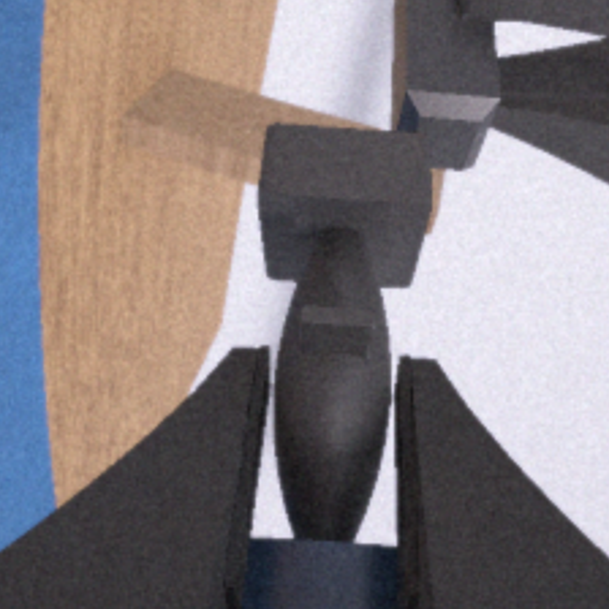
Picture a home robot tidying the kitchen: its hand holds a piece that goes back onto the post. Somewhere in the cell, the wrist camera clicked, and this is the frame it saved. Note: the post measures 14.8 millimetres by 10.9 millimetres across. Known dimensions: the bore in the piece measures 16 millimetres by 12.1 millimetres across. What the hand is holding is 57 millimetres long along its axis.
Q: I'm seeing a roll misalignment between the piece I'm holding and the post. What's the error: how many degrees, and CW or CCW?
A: 2° CCW
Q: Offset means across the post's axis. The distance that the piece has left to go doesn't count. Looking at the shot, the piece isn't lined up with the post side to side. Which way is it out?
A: Left
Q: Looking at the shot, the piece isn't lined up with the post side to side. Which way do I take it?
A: Right
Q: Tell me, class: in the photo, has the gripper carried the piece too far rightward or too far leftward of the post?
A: It has carried it too far leftward.
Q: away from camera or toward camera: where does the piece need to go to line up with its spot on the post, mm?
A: away from camera, 1.3 mm
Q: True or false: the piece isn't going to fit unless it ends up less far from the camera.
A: False
